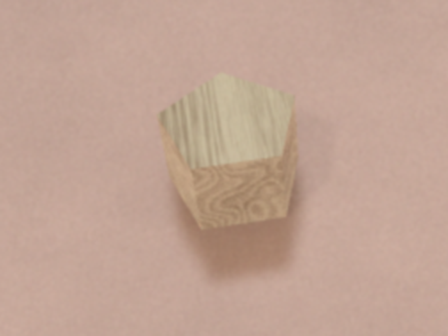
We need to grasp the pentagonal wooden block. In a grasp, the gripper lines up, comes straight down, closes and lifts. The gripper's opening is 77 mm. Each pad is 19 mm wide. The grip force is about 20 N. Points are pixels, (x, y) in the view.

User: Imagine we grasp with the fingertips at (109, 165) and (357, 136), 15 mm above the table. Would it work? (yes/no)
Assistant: yes
